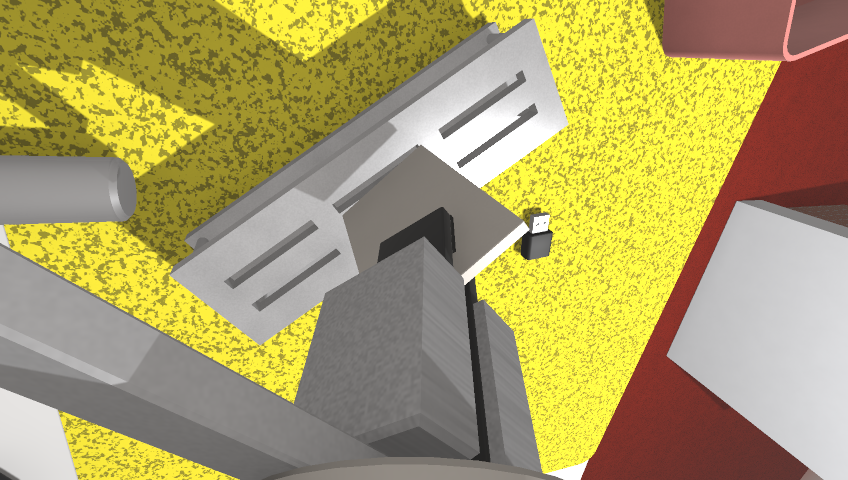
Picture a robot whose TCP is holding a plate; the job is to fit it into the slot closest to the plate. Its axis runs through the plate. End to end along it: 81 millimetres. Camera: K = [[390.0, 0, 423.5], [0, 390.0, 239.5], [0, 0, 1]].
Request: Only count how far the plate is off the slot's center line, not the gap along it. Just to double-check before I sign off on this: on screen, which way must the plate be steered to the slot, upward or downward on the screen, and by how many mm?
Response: Downward, 2 mm

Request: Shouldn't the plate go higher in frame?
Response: No

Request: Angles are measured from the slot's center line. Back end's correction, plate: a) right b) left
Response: a

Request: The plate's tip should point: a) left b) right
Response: a

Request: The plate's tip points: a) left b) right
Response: b

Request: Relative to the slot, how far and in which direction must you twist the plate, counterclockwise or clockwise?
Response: Twist it 8° clockwise.
